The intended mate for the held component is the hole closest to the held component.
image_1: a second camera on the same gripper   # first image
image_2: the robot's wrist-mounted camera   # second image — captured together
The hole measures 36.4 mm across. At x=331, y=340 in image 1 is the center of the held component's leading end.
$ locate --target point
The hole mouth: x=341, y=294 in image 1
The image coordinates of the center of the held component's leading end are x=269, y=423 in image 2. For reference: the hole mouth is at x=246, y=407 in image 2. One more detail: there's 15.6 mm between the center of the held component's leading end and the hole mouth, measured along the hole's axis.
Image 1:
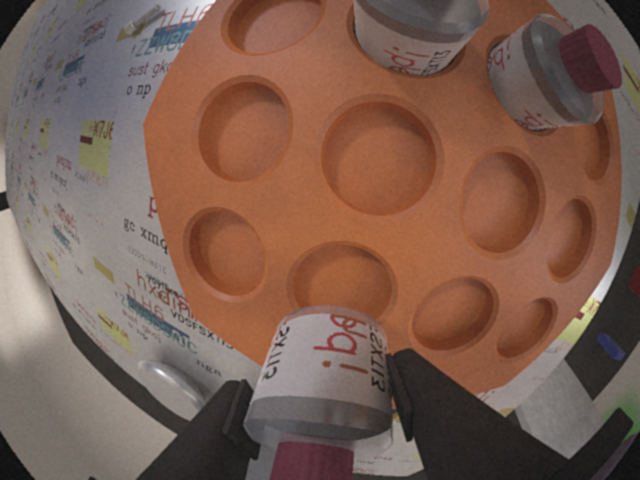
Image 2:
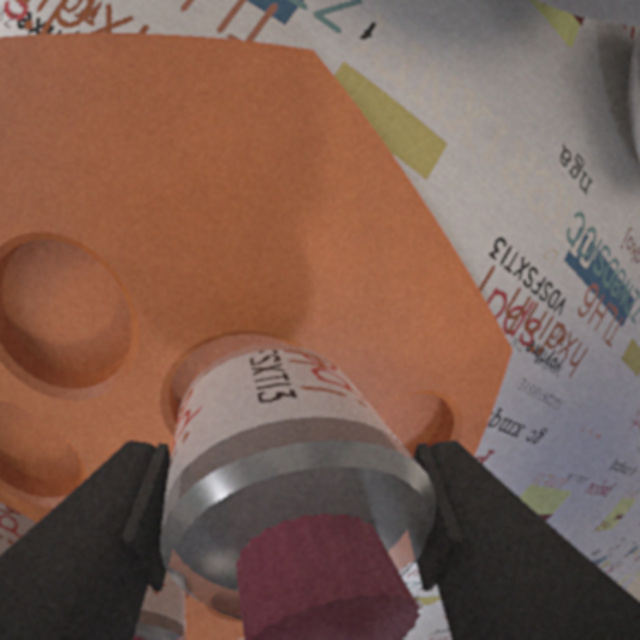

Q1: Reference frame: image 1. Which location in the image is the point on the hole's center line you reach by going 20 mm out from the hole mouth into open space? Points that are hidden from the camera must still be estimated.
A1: x=334, y=331
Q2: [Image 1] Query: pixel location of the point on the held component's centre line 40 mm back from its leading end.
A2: x=313, y=468
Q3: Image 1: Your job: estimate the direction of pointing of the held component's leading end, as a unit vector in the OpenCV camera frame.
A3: [0.12, -0.44, 0.89]
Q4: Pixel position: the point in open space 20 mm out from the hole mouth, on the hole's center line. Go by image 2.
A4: x=256, y=466
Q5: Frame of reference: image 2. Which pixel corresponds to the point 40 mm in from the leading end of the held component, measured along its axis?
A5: x=318, y=589
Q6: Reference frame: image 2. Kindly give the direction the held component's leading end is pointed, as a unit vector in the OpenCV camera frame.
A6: [-0.18, -0.04, 0.98]
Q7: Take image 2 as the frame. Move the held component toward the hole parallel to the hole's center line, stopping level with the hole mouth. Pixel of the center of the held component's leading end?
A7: x=260, y=380
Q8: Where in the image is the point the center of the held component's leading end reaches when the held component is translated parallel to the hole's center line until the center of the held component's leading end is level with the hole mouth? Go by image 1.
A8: x=336, y=312
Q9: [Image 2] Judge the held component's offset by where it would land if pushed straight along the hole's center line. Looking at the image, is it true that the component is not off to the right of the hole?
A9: No
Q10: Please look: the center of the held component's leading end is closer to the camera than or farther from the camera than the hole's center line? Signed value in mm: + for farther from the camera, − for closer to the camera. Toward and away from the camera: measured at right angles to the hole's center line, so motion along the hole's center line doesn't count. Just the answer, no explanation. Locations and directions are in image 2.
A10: -6.8
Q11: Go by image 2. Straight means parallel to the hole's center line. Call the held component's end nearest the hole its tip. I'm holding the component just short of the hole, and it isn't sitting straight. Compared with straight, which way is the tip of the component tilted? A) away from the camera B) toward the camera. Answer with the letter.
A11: A
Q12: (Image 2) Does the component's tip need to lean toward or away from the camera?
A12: It needs to lean toward the camera.
